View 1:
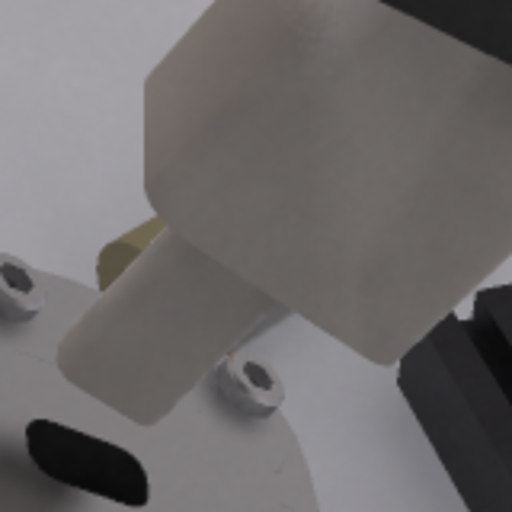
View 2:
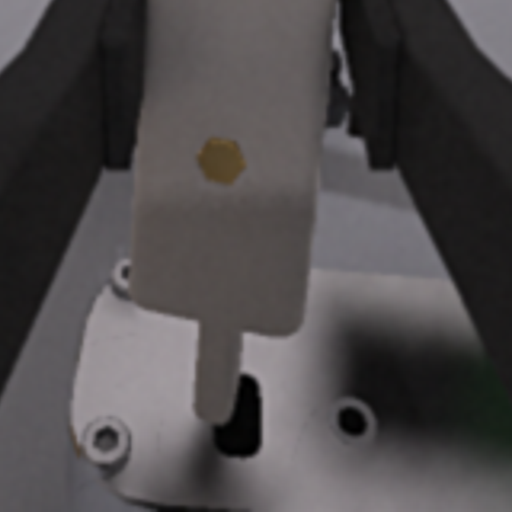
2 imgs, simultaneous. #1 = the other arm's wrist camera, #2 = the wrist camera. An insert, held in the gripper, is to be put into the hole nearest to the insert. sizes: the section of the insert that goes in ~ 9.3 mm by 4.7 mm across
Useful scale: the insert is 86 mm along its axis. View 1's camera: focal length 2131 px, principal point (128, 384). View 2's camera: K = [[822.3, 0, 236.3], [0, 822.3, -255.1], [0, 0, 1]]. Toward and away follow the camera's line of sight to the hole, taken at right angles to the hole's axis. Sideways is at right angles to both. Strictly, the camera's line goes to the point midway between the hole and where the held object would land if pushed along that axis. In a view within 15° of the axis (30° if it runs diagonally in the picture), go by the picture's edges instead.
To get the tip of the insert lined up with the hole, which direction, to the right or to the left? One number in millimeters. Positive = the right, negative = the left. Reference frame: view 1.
2.8

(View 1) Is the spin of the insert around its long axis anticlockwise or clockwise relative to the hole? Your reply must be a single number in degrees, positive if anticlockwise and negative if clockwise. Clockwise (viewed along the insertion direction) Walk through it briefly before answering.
Across its tip, its midline runs from (56, 354) to (154, 414)
Matched to the hole, that would run from (57, 362) to (153, 407)
So it's rolled about 11° clockwise
Answer: -11

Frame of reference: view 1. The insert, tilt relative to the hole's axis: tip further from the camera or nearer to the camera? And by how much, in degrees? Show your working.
Tip at (105, 384)
30 mm back along its center line: (384, 99)
If it were straight, that would be at (360, 90)
The difference has a component of 10.6 px further from the camera
At about 6.0 px/mm, that's 10.6 / 6.0 = 1.8 mm
Its back end leans asin(1.8 / 30) = 3° that way, so its tip points nearer to the camera
Answer: nearer, 3 deg

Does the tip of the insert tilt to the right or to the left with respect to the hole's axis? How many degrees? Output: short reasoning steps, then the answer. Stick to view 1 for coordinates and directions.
Tip at (105, 384)
30 mm back along its center line: (384, 99)
If it were straight, that would be at (360, 90)
The difference has a component of 23.8 px to the right
At about 15.38 px/mm, that's 23.8 / 15.38 = 1.5 mm
Its back end leans asin(1.5 / 30) = 3° that way, so its tip points to the left
Answer: left, 3 deg

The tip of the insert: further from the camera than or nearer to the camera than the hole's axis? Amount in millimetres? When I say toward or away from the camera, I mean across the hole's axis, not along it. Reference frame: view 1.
further, 1.7 mm

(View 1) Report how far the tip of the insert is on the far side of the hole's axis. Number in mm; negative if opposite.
1.7
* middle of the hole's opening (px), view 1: (88, 462)
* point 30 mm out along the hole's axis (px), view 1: (338, 180)
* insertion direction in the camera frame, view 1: [-0.55, 0.63, 0.54]
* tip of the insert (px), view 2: (217, 388)
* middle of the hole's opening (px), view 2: (237, 412)
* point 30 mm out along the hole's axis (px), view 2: (262, 203)
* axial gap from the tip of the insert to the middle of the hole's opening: 5.0 mm
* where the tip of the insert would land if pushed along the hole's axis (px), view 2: (213, 422)
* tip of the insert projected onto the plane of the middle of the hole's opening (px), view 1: (68, 427)
